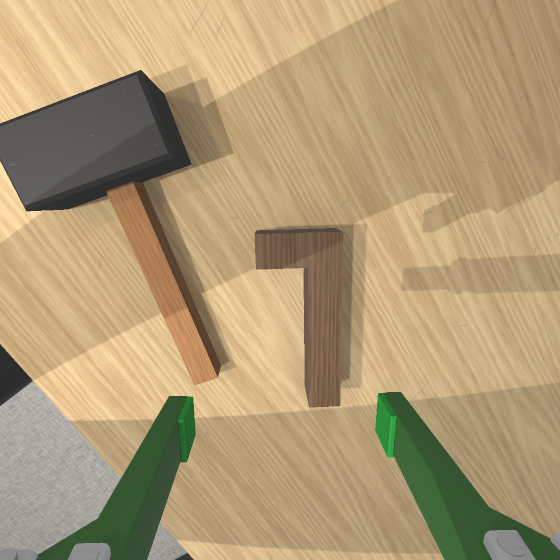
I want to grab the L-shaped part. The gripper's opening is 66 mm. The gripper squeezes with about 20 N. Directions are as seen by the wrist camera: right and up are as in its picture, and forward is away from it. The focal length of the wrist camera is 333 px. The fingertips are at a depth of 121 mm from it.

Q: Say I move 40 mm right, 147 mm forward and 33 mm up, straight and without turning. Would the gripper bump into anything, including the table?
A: No

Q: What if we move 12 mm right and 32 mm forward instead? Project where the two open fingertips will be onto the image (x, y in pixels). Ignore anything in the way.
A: (238, 387) and (381, 384)

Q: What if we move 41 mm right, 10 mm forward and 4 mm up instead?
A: (306, 394) and (471, 391)

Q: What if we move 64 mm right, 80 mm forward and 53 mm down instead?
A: (335, 449) and (443, 447)

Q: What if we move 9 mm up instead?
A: (194, 391) and (376, 388)

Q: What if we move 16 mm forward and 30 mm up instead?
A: (204, 325) and (364, 323)

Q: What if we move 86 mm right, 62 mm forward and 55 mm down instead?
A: (380, 469) and (498, 466)

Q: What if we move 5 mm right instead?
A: (209, 414) and (390, 411)

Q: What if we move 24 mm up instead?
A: (194, 348) and (376, 345)
